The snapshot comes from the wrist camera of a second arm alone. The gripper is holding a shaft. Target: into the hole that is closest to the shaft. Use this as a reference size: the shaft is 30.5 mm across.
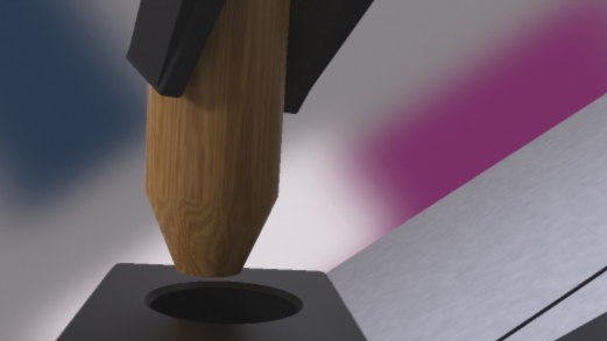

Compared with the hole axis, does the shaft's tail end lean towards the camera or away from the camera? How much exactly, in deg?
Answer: 0°
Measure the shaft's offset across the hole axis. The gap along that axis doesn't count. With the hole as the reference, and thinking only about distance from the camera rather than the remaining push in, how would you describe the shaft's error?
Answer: Further from the camera than the target
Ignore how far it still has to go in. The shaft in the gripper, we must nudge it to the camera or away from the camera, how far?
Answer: To the camera, 4 mm.
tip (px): (208, 270)
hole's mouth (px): (224, 300)
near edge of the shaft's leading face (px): (208, 277)
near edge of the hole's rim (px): (224, 321)
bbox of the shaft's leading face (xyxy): [176, 263, 240, 277]
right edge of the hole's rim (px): (296, 302)
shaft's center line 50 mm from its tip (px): (218, 50)
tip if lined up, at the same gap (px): (226, 274)
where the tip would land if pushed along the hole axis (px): (207, 295)
